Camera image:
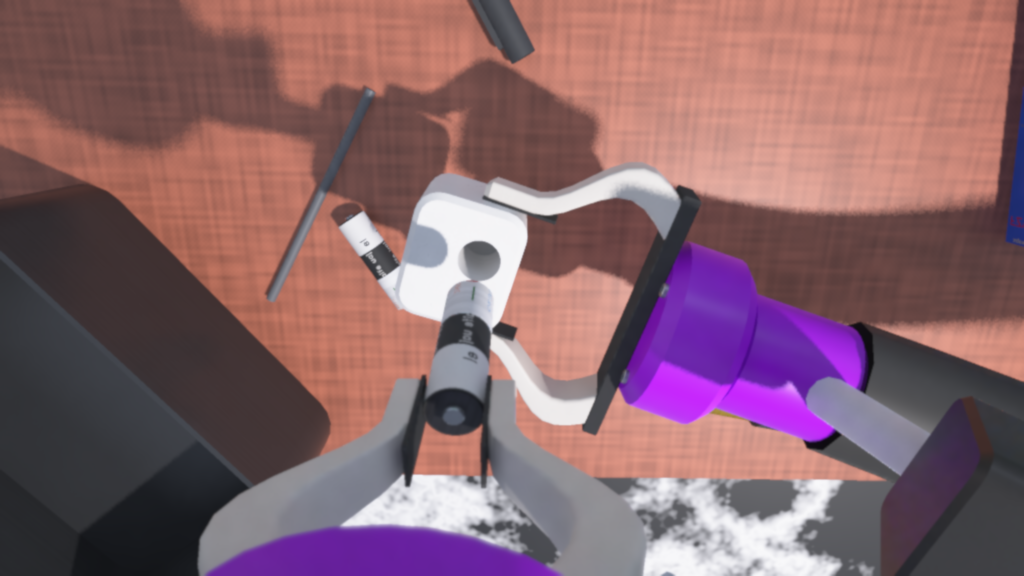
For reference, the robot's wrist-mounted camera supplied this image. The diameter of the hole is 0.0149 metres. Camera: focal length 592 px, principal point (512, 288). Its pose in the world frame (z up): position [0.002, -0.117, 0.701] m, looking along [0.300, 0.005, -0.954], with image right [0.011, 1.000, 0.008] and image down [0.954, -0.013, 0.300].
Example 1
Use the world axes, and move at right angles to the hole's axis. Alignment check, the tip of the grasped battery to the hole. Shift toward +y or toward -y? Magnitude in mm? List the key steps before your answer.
Move to the right ≈ 0.4 mm, along [0.21, 0.98, 0.00]
Move away from the viewer ≈ -2.6 mm, along [0.97, -0.21, -0.10]
y: 0.4 × 0.98 + -2.6 × -0.21 = 0.9 mm
Answer: +y, 0.9 mm

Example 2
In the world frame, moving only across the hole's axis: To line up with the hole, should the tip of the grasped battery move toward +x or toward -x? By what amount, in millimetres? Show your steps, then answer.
Move to the right ≈ 0.4 mm, along [0.21, 0.98, 0.00]
Move away from the viewer ≈ -2.6 mm, along [0.97, -0.21, -0.10]
x: 0.4 × 0.21 + -2.6 × 0.97 = -2.4 mm
Answer: -x, 2.4 mm

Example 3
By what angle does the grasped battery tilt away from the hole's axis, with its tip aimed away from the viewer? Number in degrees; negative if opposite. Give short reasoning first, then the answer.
If it were straight, the grasped battery would be seen about 24° from end-on
It's seen about 31° from end-on
Its rear end leans 31 - 24 = 7° away from the viewer, so its tip points toward the viewer
Answer: -7

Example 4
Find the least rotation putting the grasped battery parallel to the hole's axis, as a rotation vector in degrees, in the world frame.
[0, -7, 0]

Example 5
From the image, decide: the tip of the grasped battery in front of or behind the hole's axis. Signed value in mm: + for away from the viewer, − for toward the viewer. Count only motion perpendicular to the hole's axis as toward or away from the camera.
2.6

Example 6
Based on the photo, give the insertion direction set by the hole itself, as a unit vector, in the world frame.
[-0.09, 0.02, -1.00]

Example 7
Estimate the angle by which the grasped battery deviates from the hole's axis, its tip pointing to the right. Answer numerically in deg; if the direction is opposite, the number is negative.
-1

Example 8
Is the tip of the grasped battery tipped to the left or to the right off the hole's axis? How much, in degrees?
Left, 1°

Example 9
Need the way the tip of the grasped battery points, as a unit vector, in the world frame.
[-0.21, 0.02, -0.98]
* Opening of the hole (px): (479, 261)
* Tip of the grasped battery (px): (470, 300)
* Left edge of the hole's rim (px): (457, 256)
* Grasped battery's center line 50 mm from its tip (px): (453, 413)
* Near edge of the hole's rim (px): (483, 240)
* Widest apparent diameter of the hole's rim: 44 px
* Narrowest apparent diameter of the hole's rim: 41 px
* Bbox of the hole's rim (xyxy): [457, 240, 500, 281]
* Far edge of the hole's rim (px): (475, 280)
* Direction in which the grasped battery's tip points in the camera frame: [0.01, -0.49, 0.87]
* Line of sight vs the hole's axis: 21°
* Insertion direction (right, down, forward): [0.01, -0.39, 0.92]
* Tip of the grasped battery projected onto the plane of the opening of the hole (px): (476, 268)
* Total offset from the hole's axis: 2.7 mm
